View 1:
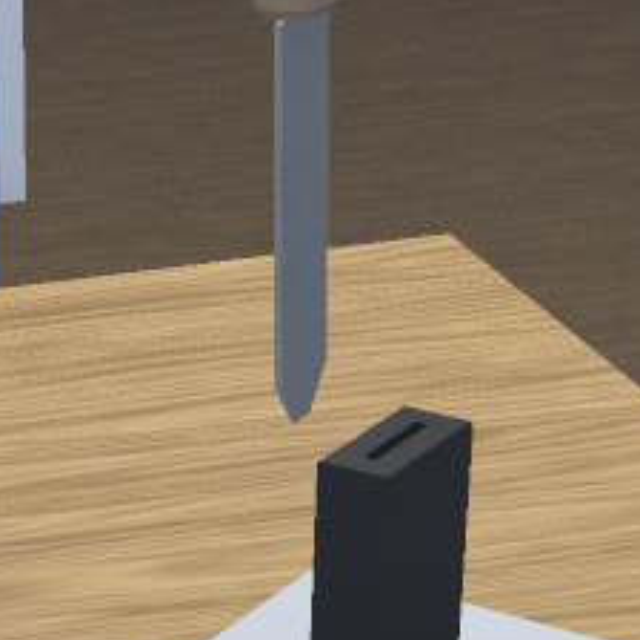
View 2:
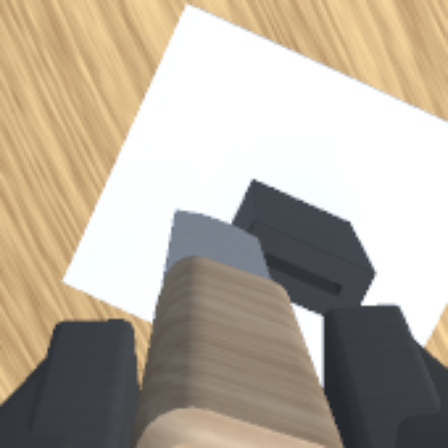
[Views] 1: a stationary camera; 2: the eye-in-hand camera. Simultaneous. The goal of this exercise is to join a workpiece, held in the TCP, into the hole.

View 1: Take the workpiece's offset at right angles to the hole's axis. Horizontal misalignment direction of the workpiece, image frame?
left

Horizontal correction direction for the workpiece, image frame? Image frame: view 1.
right

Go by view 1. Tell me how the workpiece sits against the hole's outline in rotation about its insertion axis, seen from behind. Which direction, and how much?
Counterclockwise, 5 degrees

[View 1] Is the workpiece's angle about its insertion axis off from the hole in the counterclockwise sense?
Yes.

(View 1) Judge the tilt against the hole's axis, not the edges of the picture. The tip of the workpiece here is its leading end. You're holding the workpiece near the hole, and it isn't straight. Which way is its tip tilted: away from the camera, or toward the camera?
toward

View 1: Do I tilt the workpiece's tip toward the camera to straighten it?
No.

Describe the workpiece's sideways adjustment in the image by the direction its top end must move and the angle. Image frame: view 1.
Right, 2°

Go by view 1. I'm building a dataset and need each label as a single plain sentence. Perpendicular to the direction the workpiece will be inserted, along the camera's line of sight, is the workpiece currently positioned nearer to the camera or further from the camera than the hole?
It is positioned nearer to the camera.

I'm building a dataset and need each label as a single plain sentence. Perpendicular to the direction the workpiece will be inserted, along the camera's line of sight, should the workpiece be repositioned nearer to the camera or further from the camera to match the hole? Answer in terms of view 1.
It should be repositioned further from the camera.
